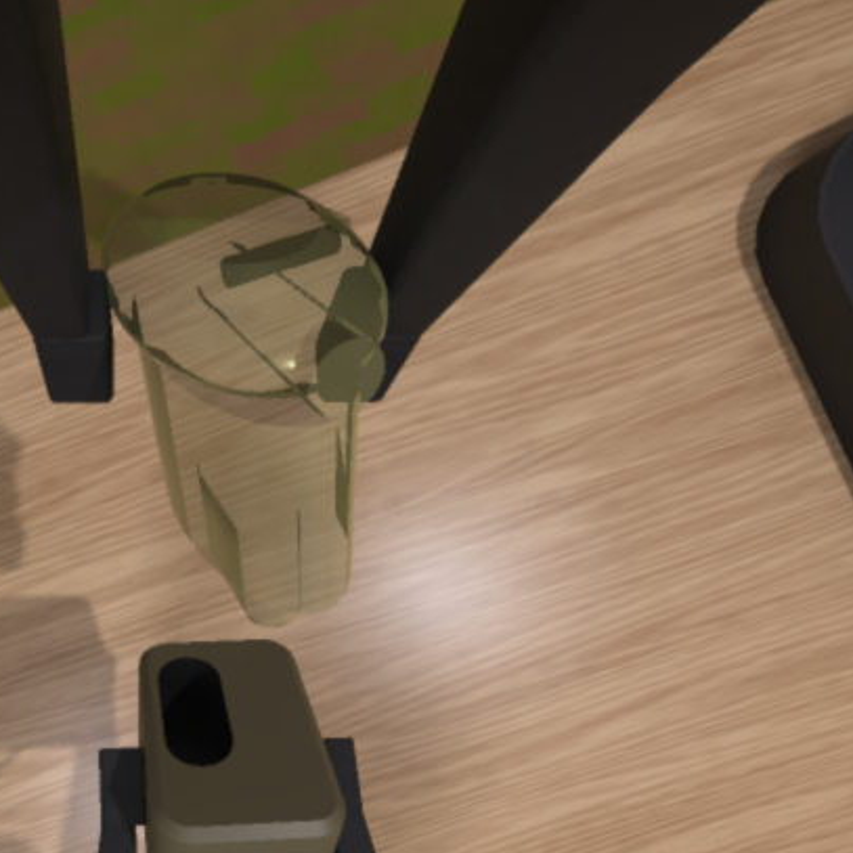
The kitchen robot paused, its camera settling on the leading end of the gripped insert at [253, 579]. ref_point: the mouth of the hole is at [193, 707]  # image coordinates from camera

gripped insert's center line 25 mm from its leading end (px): [243, 469]
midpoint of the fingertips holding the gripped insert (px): [214, 372]
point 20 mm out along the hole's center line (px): [199, 636]
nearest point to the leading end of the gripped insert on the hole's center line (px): [202, 593]
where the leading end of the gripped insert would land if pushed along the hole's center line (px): [238, 692]
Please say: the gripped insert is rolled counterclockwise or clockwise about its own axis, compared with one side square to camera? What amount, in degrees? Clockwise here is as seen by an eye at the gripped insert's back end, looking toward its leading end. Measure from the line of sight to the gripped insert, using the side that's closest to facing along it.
19.9 degrees counterclockwise
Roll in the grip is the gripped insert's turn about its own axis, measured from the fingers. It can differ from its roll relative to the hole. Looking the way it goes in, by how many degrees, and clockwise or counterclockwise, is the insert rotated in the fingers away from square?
It's rotated 17.9° counterclockwise away from square.
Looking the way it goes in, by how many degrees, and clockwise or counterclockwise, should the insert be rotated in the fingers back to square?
It should be rotated 17.9° clockwise back to square.
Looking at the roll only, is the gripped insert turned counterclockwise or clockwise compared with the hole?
counterclockwise
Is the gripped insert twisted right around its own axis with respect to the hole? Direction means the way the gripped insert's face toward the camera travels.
yes
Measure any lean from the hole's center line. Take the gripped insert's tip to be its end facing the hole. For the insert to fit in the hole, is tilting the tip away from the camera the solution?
No
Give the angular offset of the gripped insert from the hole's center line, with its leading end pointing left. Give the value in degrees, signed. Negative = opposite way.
-9.4
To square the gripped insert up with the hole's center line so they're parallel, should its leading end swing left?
yes
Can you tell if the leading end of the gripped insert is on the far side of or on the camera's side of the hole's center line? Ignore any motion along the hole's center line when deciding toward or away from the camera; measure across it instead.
far side
